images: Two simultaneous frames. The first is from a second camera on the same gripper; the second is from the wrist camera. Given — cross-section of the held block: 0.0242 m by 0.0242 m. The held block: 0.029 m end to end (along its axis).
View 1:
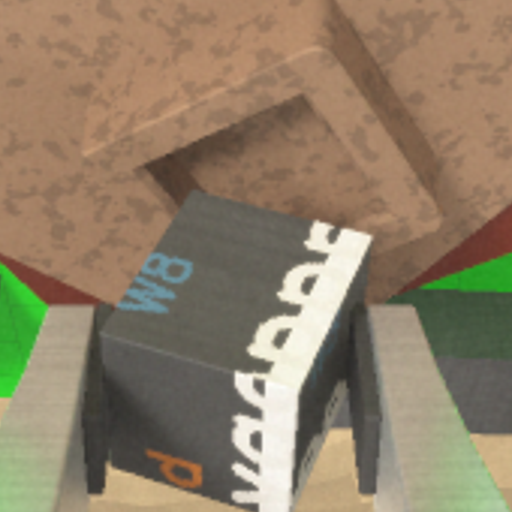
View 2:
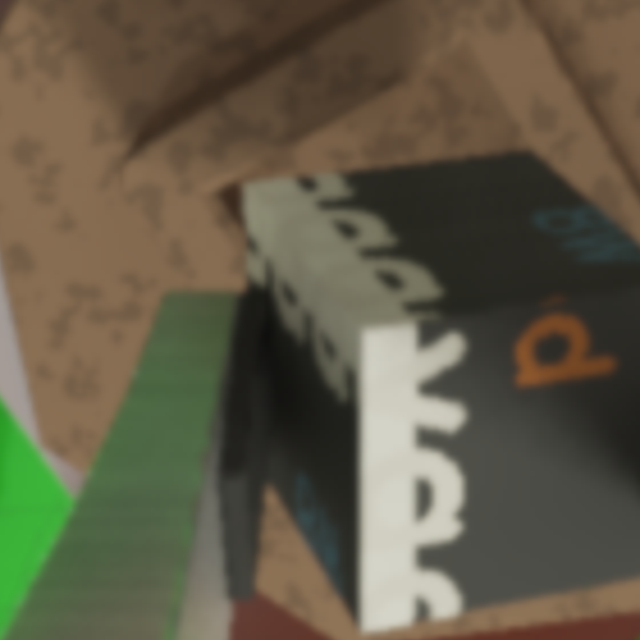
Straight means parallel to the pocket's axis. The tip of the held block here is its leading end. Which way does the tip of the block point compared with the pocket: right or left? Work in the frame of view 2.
Left
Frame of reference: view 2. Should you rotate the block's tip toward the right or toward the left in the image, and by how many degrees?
Toward the right, 22°
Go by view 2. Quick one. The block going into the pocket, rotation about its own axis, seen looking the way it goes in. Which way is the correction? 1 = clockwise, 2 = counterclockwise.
2
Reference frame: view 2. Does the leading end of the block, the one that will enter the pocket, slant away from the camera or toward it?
toward
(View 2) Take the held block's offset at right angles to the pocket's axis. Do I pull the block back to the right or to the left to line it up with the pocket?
right
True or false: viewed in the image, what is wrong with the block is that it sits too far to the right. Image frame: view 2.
False
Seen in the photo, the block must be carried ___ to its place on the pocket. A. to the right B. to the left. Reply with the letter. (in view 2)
A
